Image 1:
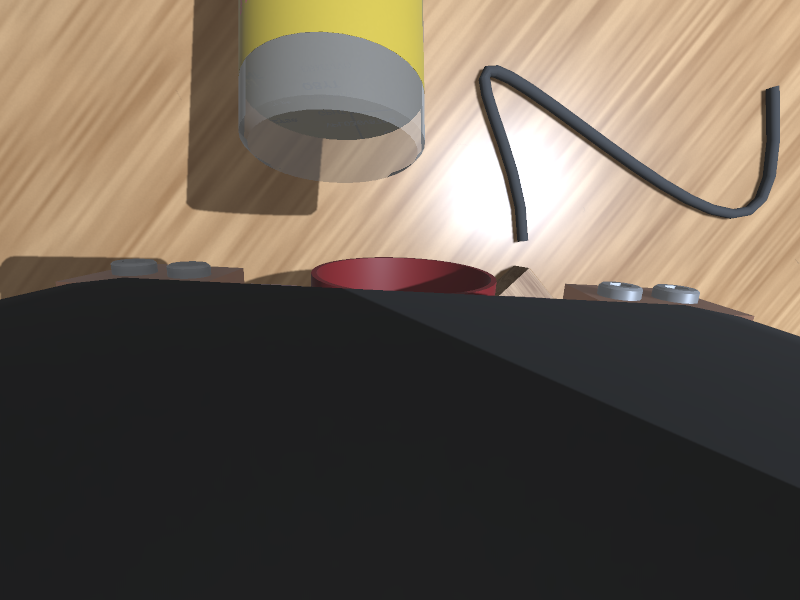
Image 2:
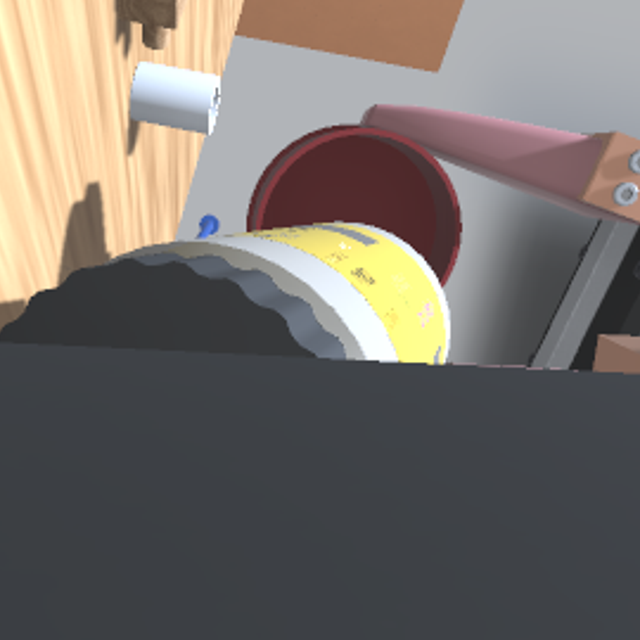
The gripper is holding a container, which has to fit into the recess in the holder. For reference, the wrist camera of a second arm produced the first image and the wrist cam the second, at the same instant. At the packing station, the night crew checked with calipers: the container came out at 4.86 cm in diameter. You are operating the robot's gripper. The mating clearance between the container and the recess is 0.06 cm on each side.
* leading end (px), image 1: (335, 154)
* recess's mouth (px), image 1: (403, 272)
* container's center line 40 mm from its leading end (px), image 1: (334, 11)
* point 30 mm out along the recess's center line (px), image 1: (408, 163)
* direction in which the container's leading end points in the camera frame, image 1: [0.01, 1.00, -0.04]
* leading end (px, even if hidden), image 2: (340, 330)
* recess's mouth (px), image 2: (357, 235)
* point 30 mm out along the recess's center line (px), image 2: (378, 247)
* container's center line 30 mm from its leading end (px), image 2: (312, 350)
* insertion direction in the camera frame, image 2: [0.03, -0.27, 0.96]
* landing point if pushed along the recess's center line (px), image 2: (324, 306)
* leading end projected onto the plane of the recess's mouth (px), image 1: (336, 268)
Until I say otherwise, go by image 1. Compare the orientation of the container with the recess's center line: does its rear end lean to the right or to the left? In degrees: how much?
left, 2 degrees
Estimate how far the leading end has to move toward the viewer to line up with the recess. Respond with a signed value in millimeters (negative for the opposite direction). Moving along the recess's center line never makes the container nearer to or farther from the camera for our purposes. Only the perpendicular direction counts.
3
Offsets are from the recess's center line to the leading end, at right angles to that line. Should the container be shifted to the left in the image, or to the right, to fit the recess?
It should be shifted to the right.
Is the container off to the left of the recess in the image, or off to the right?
It's off to the left.
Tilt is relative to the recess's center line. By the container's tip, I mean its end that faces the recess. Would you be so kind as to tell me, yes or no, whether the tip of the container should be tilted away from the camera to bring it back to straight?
Yes
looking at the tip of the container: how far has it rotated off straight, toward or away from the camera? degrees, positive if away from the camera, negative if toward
-18°
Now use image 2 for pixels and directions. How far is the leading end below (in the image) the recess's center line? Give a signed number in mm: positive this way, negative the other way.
18
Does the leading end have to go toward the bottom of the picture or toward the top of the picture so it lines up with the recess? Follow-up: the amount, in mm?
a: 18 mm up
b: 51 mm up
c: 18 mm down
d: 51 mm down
a
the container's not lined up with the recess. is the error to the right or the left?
to the left
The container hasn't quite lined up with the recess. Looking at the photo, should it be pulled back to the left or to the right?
It should be pulled back to the right.
